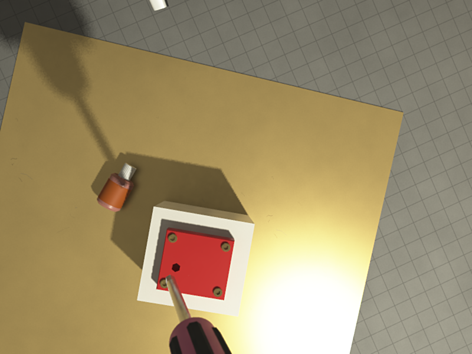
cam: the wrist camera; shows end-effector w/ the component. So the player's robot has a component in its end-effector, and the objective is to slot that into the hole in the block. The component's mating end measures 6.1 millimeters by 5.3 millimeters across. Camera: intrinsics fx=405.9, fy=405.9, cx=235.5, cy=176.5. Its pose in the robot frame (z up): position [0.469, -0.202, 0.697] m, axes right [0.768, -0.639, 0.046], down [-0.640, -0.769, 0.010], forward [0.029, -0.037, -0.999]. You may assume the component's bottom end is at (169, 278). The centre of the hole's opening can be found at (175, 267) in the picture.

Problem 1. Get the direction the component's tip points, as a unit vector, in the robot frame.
[-0.14, 0.19, -0.97]
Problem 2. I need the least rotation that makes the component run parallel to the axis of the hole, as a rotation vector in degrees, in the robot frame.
[-11, -8, 0]
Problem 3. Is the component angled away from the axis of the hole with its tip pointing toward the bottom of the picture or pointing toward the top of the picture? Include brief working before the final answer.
Tip at (169, 278)
50 mm back along its center line: (181, 309)
If it were straight, that would be at (158, 304)
The difference has a component of 5.8 px toward the bottom of the picture
At about 1.96 px/mm, that's 5.8 / 1.96 = 3.0 mm
Its rear end leans asin(3.0 / 50) = 3° that way, so its tip points toward the top of the picture
Answer: up
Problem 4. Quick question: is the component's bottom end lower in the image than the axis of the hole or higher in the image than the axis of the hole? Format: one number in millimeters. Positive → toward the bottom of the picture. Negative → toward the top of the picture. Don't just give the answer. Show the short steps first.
Tip at (169, 278), hole at (175, 267)
Gap along the axis ≈ 34.0 mm
Pushed straight in, it lands at (175, 266)
Its miss has a component of 1.1 px toward the top of the picture
Scale that way ≈ 1.4 px/mm
Offset = 1.1 / 1.4 = 0.8 mm
Answer: -0.8
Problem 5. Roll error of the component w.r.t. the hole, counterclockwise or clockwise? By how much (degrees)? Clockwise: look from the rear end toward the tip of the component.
Can't tell exactly from this view: somewhere between 15 deg clockwise and 13 deg counterclockwise. I'd look again from closer, or from another side.
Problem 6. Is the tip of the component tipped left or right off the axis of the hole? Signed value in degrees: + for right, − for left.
-13
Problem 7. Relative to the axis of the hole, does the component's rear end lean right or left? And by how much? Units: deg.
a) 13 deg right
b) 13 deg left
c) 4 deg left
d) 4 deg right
a
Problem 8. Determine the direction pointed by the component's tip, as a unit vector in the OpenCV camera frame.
[-0.27, -0.07, 0.96]
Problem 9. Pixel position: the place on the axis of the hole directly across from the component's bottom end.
(170, 280)
